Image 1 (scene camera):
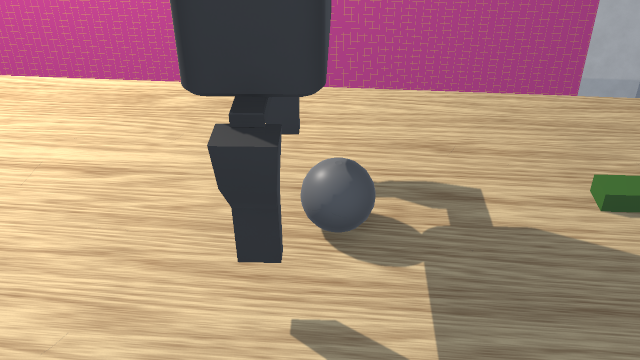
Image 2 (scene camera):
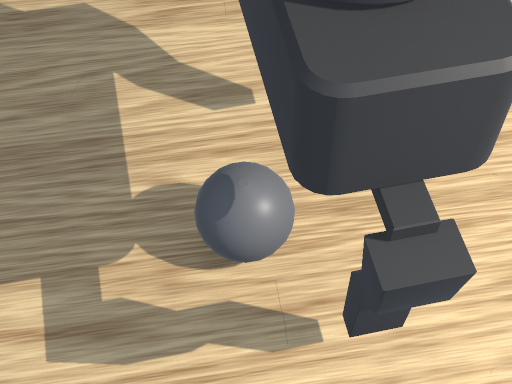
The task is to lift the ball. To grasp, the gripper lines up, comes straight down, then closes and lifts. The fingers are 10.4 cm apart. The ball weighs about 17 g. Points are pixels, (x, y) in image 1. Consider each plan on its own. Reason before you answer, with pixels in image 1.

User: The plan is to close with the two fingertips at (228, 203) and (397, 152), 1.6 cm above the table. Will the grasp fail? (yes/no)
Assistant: Way in: clear.
The fingers overlap it by 1.5 cm from their tips.
They meet a corner or a slope.
That's too steep for friction to hold.
Answer: yes

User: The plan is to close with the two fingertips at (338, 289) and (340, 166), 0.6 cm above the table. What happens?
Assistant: Way in: clear.
The fingers overlap it by 3.2 cm from their tips.
Width at the pads: 3.7 cm
Once gripped, the pads press on it head-on.
Weight: about 17 g
Center of mass: (337, 194), 0.1 cm horizontally from the middle of where it's gripped
The pads can hold that.
Answer: It's held firmly, and lifts cleanly.
